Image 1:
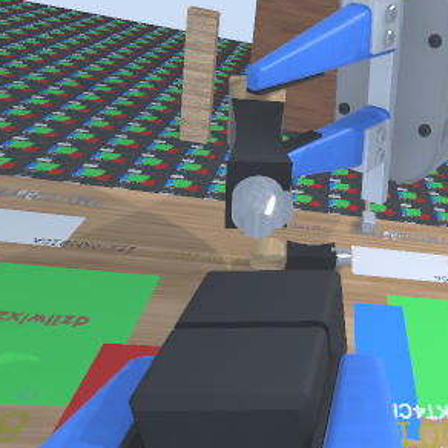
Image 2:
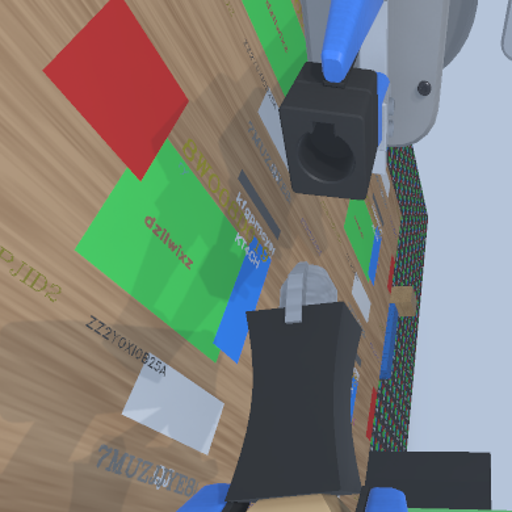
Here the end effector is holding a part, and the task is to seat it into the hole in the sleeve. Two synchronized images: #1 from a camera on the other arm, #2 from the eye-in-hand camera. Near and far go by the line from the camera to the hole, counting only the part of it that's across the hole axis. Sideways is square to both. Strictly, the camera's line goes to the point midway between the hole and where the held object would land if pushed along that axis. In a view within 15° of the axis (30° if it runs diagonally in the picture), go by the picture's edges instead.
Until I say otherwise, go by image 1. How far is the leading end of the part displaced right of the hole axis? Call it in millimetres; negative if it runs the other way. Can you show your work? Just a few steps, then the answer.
Tip at [258, 225], hole at [280, 313]
Gap along the axis ≈ 24.6 mm
Pushed straight in, it lands at [212, 309]
Its miss has a component of 62.5 px left
Scale that way ≈ 6.5 px/mm
Offset = 62.5 / 6.5 = 9.6 mm
Answer: -9.6
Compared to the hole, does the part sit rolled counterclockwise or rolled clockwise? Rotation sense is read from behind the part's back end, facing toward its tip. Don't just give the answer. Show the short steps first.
Across its tip, its midline runs from [239, 226] to [277, 225]
Matched to the hole, that would run from [239, 229] to [277, 222]
So it's rolled about 12° counterclockwise
Answer: Counterclockwise
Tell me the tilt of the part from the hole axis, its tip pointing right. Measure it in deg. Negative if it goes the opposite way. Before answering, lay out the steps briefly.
Tip at [258, 225]
50 mm back along its center line: [256, 114]
If it were straight, that would be at [309, 132]
The difference has a component of 55.1 px left
At about 3.66 px/mm, that's 55.1 / 3.66 = 15.1 mm
Its back end leans asin(15.1 / 50) = 18° that way, so its tip points right
Answer: 18
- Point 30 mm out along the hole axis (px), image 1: [316, 214]
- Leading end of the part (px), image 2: [310, 272]
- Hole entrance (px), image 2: [325, 158]
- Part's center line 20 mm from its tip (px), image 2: [305, 370]
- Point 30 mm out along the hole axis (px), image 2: [291, 250]
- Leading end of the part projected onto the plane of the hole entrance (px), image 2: [333, 199]
